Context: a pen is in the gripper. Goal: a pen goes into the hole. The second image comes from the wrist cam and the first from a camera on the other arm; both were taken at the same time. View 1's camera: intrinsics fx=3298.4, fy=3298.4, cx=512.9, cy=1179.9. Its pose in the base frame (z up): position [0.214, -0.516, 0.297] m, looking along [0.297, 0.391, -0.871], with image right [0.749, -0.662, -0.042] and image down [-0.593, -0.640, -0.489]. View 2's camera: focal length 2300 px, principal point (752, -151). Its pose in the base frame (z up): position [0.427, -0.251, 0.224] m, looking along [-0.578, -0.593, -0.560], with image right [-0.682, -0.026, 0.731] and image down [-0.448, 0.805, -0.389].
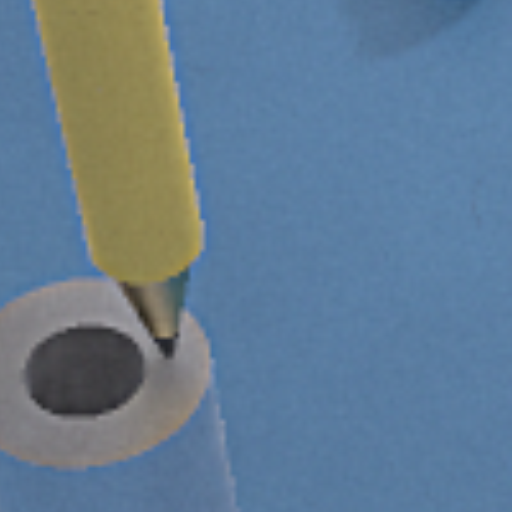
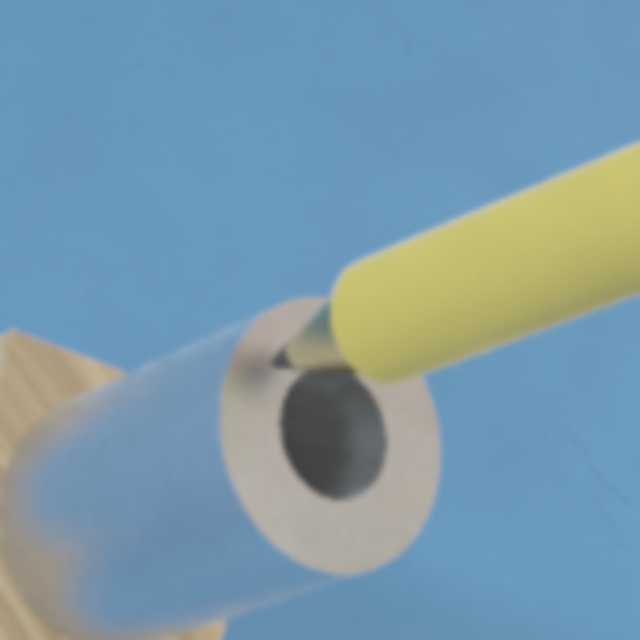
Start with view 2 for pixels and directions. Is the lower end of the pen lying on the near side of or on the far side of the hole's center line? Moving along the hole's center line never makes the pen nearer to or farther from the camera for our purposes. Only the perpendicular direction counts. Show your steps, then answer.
View 2: leading end at (276, 362), hole at (334, 432)
View 1: leading end at (169, 353), hole at (84, 371)
Let g be the gap along the axis, d the offset away from view 2's camera, and s the offset downward in view 2
s ≈ -7.1 mm
In view 2 it looks -2.6 mm out along the axis: 0.65 g + 0.76 d + 0.02 s = -2.6
In view 1 it looks 0.0 mm out along the axis: 0.7 g - 0.65 d + 0.31 s = 0.0
Solving: g = 0.1 mm, d = -3.3 mm
Final answer: Near side
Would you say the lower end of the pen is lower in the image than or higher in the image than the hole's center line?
Higher
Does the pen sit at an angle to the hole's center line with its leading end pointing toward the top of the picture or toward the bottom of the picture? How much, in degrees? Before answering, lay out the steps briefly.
Leading end at (276, 362)
30 mm back along its center line: (519, 266)
If it were straight, that would be at (520, 257)
The difference has a component of 7.7 px toward the bottom of the picture
At about 13.36 px/mm, that's 7.7 / 13.36 = 0.6 mm
Its rear end leans asin(0.6 / 30) = 1° that way, so its leading end points toward the top of the picture
Final answer: Up, 1°
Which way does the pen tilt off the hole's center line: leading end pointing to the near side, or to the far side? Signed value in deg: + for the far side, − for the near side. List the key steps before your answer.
If it were straight, the pen would be seen about 40° from end-on
It's seen about 39° from end-on
Its rear end leans 40 - 39 = 1° to the near side, so its leading end points to the far side
Final answer: 1
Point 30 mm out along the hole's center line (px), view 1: (28, 118)
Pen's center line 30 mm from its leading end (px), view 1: (116, 95)
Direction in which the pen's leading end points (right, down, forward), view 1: [0.06, 0.50, 0.86]
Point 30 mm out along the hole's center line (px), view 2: (581, 335)
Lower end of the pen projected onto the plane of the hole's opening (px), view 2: (275, 363)
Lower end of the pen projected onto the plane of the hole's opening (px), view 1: (169, 355)
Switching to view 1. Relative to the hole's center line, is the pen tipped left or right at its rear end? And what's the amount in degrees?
Left, 1°
